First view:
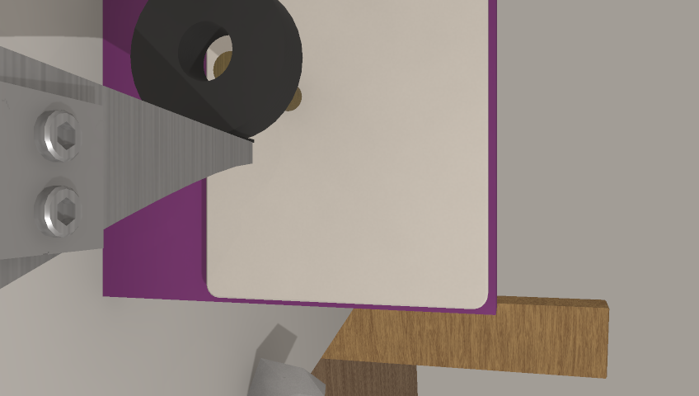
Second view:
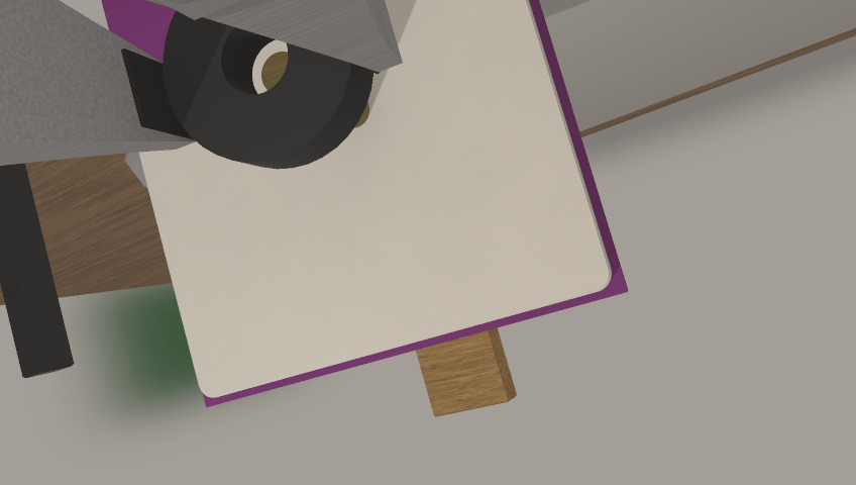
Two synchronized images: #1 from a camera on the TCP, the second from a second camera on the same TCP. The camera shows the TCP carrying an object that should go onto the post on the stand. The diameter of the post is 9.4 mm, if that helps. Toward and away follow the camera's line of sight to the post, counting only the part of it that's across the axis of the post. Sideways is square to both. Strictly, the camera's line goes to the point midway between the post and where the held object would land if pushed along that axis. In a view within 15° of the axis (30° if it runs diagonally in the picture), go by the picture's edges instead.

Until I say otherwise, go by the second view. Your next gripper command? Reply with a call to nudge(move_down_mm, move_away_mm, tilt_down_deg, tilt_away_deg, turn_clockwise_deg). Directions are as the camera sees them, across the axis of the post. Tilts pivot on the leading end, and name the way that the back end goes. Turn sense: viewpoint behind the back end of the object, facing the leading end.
nudge(0.4, 1.3, 0, 0, 0)
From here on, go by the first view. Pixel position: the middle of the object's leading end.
(228, 63)
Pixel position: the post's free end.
(229, 68)
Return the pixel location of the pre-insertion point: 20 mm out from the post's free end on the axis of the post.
(189, 49)
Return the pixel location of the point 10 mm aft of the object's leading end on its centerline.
(209, 53)
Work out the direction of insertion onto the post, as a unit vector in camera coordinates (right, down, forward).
[0.26, 0.00, 0.97]
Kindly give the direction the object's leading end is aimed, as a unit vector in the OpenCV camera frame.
[0.25, 0.00, 0.97]
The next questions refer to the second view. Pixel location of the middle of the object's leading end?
(283, 72)
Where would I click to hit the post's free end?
(281, 73)
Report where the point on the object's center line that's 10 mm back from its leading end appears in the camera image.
(260, 60)
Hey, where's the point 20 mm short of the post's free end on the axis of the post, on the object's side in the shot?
(232, 48)
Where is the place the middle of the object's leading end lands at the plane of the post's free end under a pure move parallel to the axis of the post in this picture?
(286, 74)
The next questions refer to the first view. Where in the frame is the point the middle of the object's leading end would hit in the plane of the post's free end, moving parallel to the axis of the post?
(231, 64)
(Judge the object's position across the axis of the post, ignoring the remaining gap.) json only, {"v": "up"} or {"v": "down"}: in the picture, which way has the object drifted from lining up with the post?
{"v": "up"}
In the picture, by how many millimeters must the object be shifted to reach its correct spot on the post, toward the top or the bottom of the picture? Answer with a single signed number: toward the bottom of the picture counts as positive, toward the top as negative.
+1 mm
